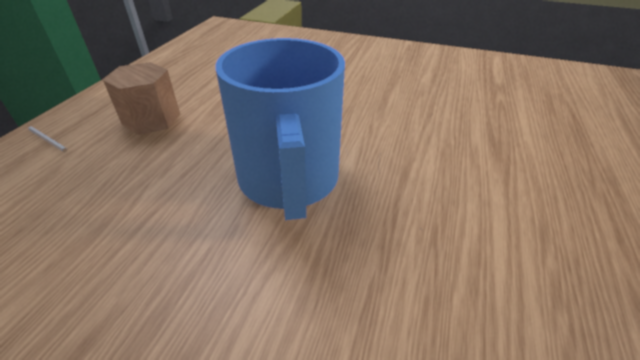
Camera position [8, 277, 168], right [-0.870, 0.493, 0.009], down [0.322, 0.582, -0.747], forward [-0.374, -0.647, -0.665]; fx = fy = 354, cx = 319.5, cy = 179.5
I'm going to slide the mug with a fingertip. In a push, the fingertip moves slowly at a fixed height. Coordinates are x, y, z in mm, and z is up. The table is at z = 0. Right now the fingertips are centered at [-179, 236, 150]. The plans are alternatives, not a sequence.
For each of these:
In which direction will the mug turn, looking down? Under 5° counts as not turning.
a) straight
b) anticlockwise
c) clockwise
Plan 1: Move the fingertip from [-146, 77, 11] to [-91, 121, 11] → c
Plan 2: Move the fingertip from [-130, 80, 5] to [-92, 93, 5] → a
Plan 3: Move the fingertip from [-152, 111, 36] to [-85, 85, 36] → b
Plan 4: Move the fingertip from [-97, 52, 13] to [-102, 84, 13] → c
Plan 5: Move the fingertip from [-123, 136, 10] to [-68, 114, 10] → c
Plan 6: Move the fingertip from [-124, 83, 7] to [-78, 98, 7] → a
